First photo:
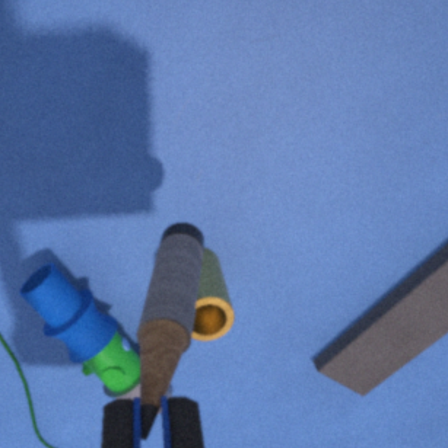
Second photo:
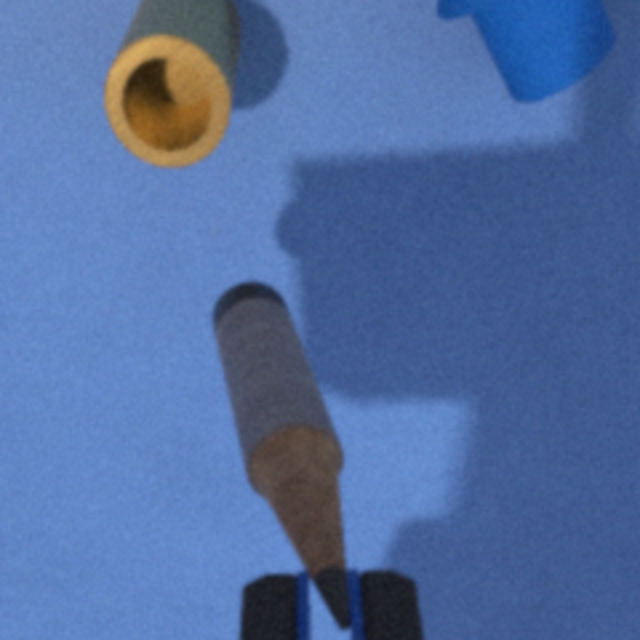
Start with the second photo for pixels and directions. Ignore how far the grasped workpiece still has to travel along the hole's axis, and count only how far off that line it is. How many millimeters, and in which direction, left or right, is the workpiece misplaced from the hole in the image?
21.1 mm, right

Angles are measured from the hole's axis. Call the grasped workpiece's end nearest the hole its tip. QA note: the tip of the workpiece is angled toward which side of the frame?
Left

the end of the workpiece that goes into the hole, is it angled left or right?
left

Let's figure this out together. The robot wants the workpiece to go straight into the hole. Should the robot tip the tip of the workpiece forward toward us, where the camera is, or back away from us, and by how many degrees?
Forward toward us, 7 degrees.

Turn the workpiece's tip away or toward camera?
toward

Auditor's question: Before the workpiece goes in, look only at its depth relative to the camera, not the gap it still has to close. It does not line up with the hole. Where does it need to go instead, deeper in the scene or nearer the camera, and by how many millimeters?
Nearer the camera, 35.0 mm

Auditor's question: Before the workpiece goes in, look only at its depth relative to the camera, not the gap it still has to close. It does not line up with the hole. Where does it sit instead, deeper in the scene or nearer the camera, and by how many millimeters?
Deeper in the scene, 35.0 mm

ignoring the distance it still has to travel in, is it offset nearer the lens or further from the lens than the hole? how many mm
further from the lens, 35.0 mm
